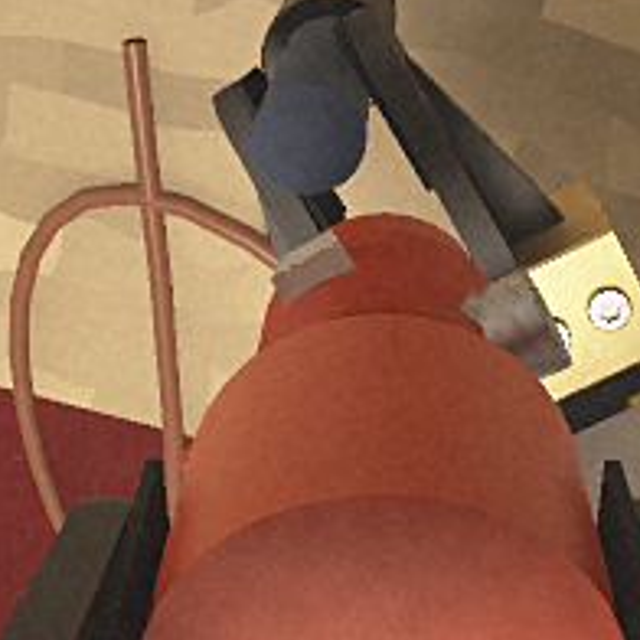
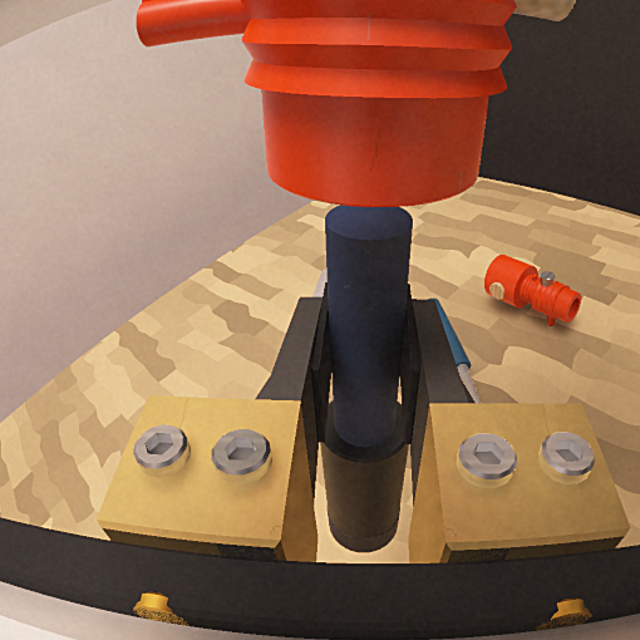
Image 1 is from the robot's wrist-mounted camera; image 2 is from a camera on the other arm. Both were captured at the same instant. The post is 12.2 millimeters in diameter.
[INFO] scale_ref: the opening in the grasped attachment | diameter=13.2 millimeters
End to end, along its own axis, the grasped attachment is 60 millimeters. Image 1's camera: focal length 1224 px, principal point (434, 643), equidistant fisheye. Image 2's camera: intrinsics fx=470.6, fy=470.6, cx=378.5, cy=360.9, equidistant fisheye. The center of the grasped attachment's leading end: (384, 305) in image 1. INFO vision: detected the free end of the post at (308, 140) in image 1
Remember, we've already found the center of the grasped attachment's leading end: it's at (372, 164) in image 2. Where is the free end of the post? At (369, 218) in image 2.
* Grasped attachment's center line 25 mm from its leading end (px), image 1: (383, 424)
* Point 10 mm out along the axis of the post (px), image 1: (302, 166)
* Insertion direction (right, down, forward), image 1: [-0.03, -0.62, 0.78]
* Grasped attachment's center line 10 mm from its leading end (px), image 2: (376, 62)
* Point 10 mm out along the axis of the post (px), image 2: (370, 150)
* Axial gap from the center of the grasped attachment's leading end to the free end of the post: 13.9 mm
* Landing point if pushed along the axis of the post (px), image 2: (369, 282)
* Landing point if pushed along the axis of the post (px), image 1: (384, 257)
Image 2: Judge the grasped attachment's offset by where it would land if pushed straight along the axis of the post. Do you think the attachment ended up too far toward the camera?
Yes
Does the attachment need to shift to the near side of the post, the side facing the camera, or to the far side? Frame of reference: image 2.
far
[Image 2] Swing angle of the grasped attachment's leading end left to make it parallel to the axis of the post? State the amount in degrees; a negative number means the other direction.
0
